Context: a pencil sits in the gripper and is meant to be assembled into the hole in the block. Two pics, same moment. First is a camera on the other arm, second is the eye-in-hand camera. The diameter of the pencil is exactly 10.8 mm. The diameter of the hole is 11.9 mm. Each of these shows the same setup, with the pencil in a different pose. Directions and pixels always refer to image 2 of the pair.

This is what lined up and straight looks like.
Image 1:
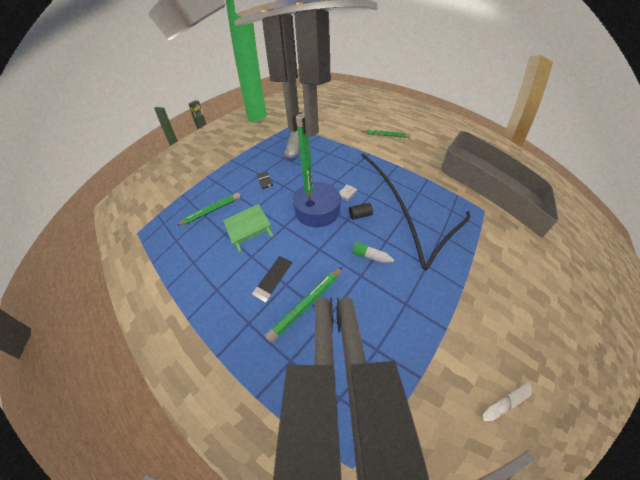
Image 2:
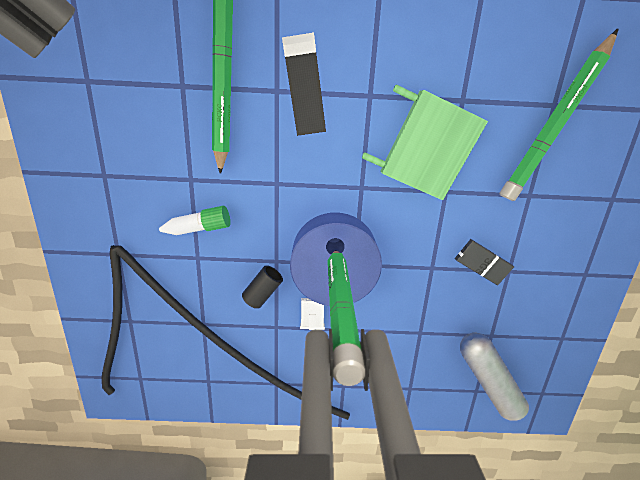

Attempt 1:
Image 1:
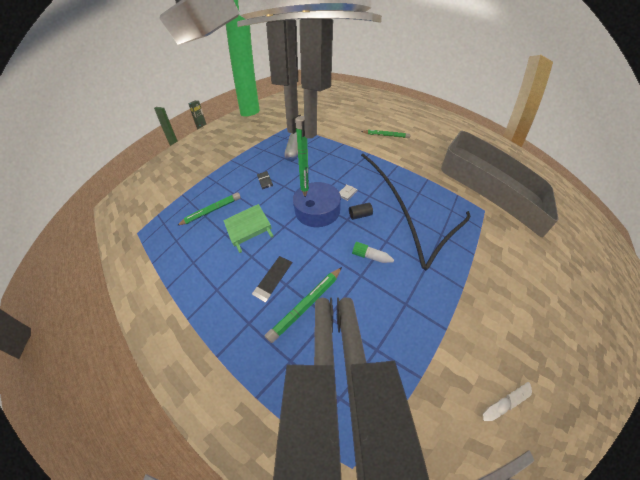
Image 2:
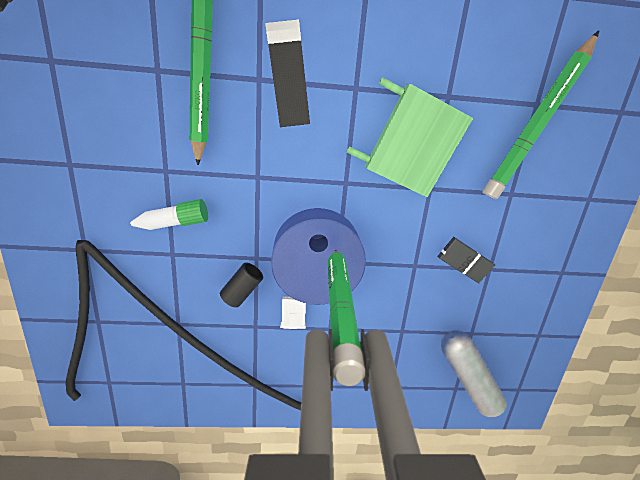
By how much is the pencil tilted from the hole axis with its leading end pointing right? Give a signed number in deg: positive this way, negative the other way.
+3

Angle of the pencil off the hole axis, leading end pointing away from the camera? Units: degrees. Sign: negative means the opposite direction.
+1
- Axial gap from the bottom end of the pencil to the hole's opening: 1.7 mm

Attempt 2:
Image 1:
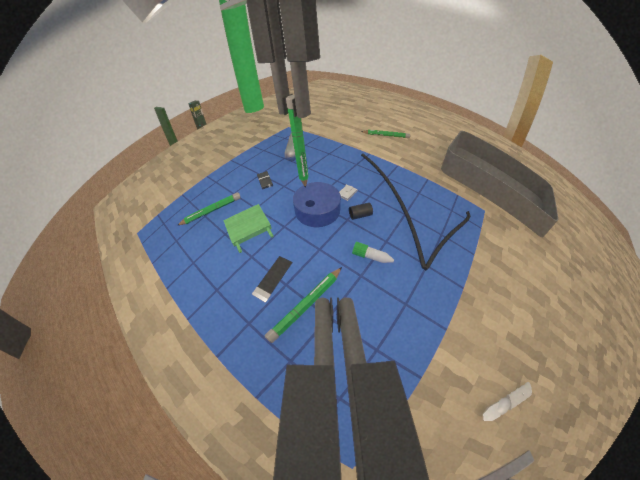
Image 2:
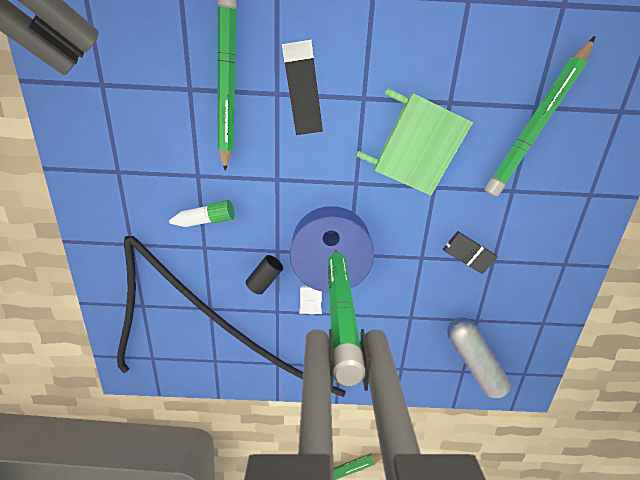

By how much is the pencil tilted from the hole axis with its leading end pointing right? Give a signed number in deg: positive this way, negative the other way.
-1

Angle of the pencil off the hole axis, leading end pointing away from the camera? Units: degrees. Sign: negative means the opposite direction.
+2
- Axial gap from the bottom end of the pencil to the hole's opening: 26.5 mm

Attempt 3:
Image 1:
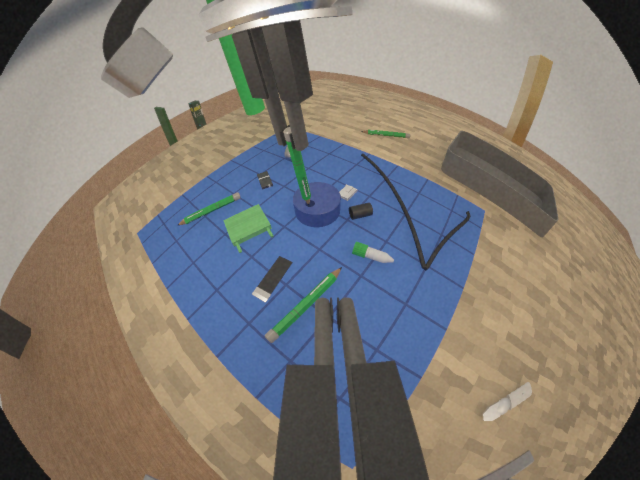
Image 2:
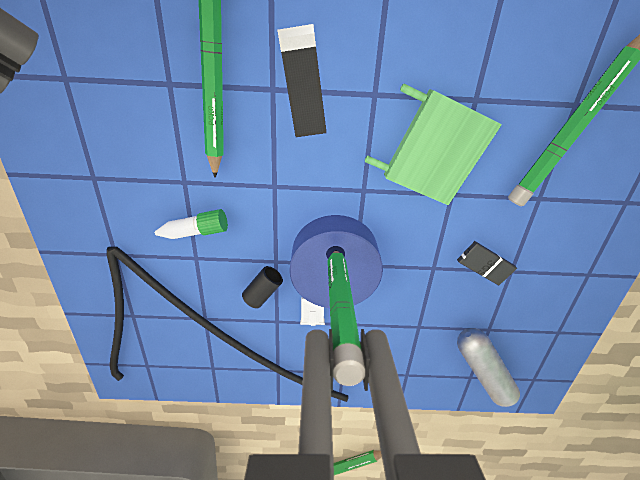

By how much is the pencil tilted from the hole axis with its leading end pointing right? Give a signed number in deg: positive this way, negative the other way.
-1

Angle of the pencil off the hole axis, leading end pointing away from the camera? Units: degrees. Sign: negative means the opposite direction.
+8
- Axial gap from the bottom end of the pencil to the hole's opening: 0.2 mm
